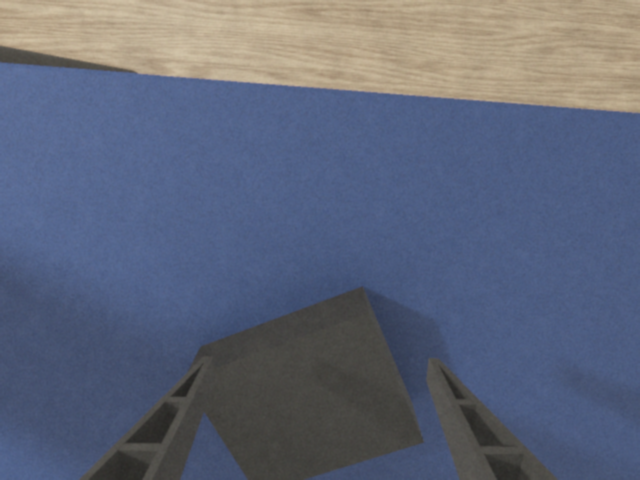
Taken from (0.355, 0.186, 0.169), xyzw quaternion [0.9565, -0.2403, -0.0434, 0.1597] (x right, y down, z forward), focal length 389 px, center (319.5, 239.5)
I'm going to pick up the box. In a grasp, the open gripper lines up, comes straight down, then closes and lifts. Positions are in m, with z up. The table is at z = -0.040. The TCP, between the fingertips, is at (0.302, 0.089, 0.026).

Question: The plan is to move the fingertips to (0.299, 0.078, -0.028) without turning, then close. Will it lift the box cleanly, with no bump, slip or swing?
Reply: No.
